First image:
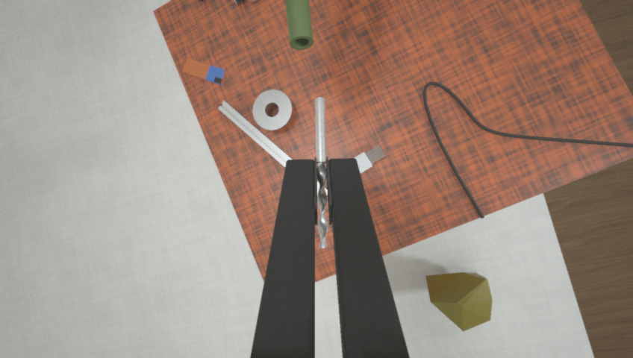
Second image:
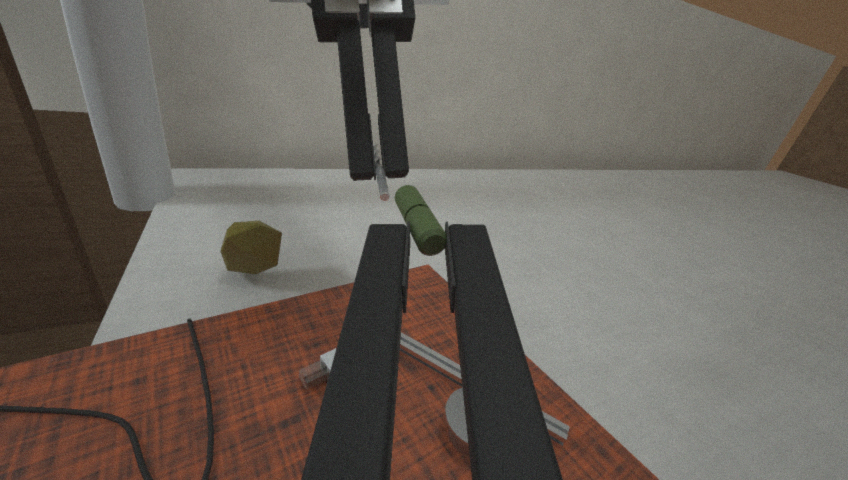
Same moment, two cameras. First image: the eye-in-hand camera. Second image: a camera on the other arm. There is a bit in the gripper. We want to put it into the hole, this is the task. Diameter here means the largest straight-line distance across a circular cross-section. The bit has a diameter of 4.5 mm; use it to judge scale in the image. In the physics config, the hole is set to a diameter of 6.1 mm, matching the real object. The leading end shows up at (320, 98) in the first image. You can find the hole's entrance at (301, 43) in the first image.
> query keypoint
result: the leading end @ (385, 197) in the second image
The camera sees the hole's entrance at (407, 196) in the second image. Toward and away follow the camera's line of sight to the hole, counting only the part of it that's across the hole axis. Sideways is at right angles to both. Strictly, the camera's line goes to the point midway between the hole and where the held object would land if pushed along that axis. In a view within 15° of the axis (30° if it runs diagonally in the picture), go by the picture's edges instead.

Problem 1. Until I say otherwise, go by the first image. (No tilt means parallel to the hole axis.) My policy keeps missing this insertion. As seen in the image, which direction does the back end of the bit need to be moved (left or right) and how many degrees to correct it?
Right, 5 degrees
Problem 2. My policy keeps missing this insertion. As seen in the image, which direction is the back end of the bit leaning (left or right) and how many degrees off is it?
Left, 5 degrees
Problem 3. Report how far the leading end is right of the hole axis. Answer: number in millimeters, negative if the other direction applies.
5.2
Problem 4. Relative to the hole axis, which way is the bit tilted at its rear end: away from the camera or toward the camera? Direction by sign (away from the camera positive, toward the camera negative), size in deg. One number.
-3
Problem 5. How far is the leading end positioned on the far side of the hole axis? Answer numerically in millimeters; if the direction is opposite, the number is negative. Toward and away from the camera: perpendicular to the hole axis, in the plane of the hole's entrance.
8.9
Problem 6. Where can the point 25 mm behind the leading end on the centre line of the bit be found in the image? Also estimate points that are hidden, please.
(321, 153)
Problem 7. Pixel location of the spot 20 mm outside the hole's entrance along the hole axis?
(306, 90)
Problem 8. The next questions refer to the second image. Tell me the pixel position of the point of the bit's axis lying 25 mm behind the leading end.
(380, 173)
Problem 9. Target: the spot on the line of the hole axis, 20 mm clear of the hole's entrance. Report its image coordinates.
(396, 178)
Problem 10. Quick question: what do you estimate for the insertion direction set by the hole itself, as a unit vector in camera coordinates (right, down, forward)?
[0.27, 0.51, -0.82]
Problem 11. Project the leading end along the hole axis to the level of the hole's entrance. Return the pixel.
(394, 218)
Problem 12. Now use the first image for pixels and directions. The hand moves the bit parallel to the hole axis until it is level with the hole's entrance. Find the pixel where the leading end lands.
(314, 53)
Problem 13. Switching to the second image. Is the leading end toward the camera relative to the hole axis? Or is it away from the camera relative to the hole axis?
Away
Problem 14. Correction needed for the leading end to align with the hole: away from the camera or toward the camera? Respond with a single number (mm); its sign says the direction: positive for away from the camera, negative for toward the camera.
-6.2
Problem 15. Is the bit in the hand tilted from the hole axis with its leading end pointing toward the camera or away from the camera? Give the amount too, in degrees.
1° away
